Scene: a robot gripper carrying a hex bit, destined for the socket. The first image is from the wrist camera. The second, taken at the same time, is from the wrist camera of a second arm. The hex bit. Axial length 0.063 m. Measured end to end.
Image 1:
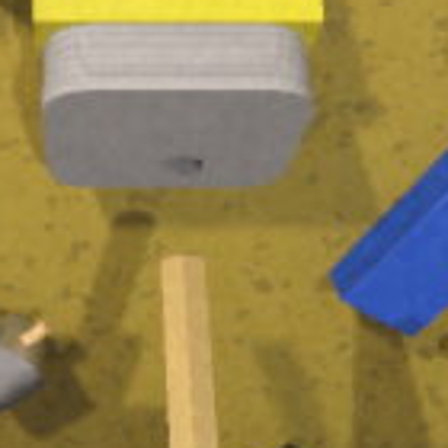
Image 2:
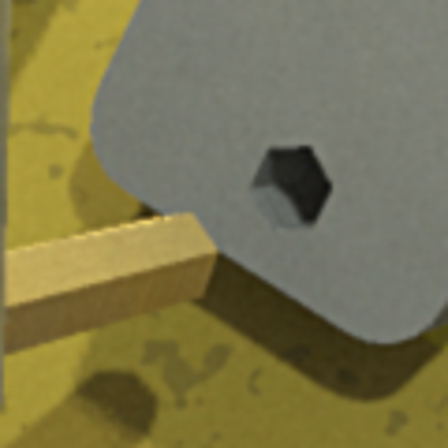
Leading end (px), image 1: (182, 259)
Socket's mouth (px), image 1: (179, 166)
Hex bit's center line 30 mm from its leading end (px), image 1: (191, 412)
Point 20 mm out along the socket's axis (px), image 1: (184, 257)
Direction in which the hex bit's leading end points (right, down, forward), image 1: [-0.01, -0.89, 0.45]
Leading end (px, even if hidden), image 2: (179, 257)
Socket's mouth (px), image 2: (290, 188)
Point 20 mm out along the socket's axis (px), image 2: (192, 207)
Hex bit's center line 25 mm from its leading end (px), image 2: (28, 296)
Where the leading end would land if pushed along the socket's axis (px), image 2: (269, 235)
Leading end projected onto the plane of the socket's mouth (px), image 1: (178, 178)

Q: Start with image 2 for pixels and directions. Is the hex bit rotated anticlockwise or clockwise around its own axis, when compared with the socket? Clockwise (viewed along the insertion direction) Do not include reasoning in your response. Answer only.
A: Anticlockwise

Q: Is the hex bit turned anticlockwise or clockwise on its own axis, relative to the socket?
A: Anticlockwise

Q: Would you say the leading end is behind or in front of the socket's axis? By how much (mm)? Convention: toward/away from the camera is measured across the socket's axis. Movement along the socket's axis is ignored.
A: Behind, 3.5 mm

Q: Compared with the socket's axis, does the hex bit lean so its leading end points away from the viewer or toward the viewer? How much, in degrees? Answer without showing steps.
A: 0°
